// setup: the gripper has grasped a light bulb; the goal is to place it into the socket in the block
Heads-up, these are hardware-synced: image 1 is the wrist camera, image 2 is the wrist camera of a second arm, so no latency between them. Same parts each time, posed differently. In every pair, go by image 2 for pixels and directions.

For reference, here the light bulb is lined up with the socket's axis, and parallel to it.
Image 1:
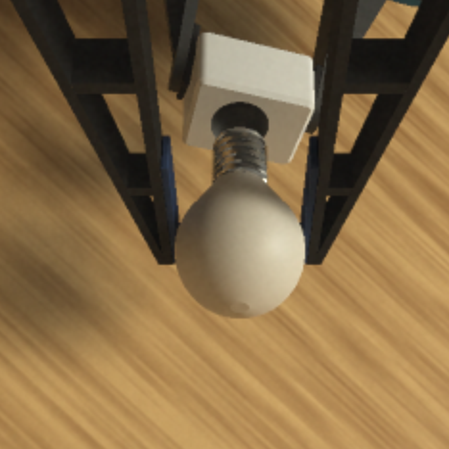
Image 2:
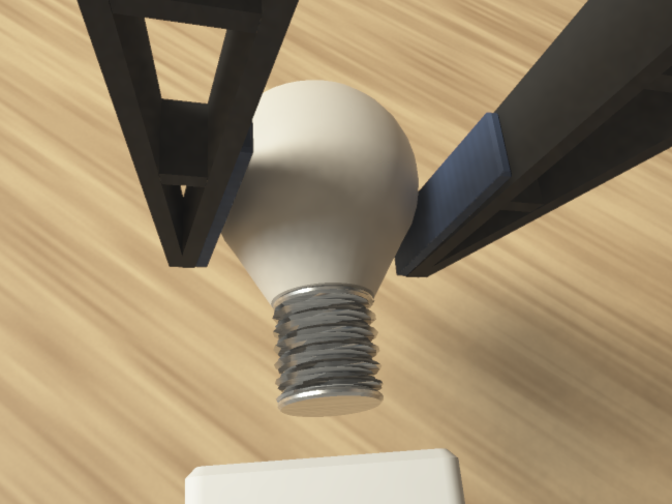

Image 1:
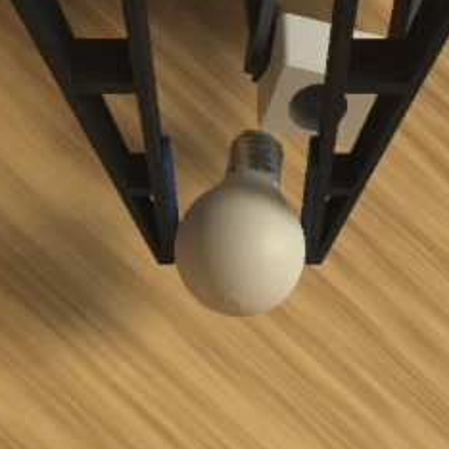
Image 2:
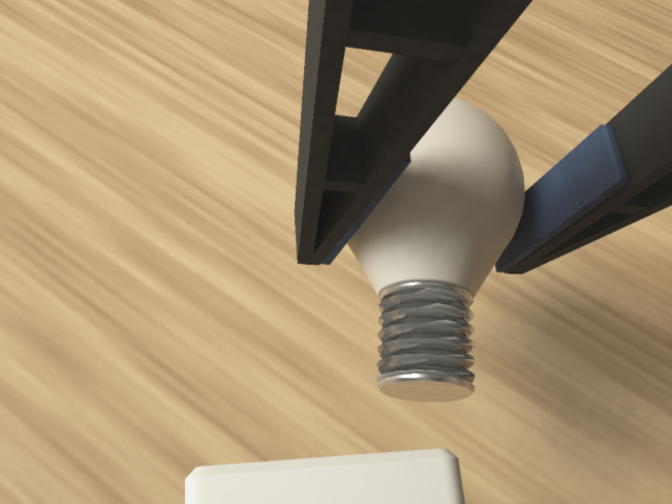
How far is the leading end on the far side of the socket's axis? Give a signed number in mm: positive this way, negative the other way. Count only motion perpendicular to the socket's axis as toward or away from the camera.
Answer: 9.3
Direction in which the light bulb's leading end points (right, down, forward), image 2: [-0.07, 0.88, -0.46]
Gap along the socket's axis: 9.8 mm

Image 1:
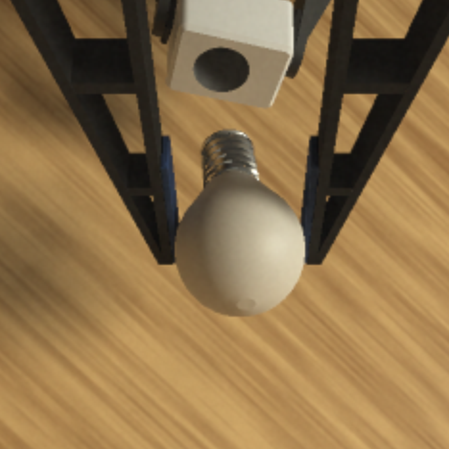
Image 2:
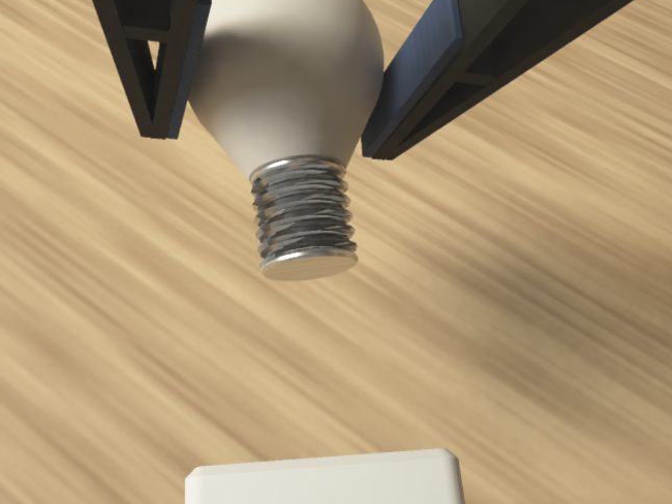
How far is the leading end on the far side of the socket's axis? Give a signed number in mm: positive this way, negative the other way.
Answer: -1.0
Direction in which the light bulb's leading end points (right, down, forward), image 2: [0.14, 0.94, -0.32]
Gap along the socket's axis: 25.5 mm

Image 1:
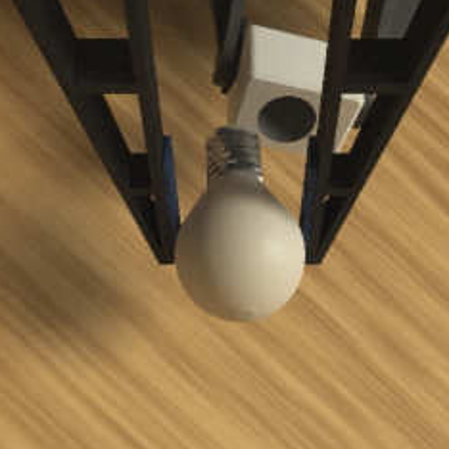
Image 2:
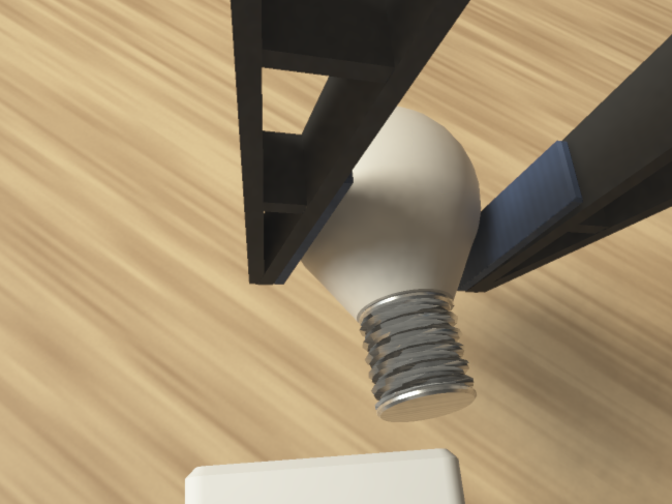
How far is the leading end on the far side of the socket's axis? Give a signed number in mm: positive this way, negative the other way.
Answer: 5.5
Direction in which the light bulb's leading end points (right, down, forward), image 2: [0.16, 0.84, -0.51]
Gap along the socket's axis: 6.9 mm

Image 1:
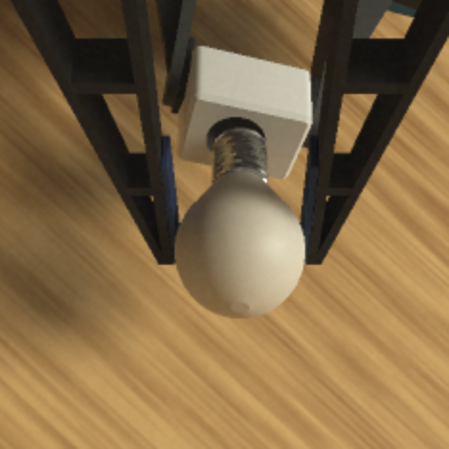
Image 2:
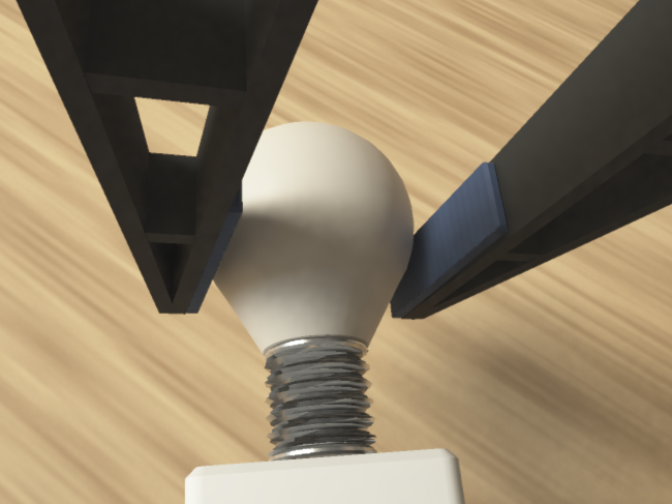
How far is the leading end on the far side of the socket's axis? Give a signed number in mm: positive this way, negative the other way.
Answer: 1.0
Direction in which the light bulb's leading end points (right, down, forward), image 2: [0.08, 0.89, -0.45]
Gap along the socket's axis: 0.8 mm

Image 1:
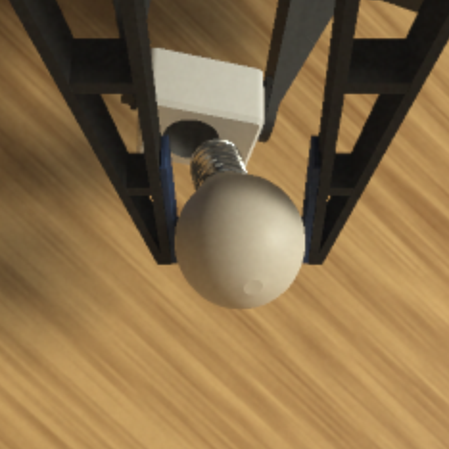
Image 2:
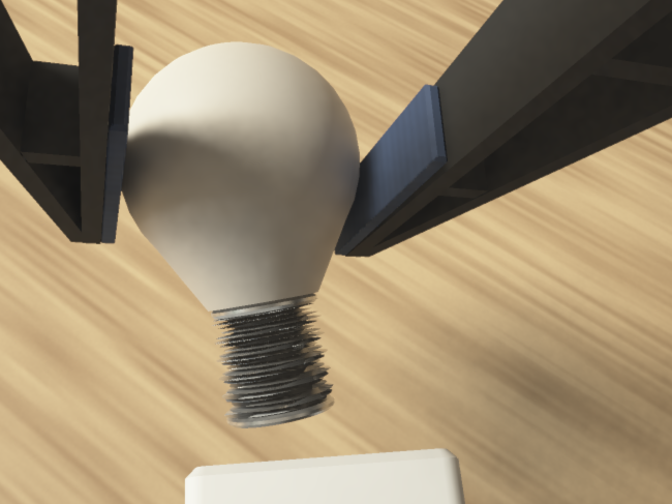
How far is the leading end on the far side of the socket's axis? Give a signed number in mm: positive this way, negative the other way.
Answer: -1.3
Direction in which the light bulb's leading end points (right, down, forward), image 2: [0.17, 0.98, -0.11]
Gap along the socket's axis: 6.5 mm
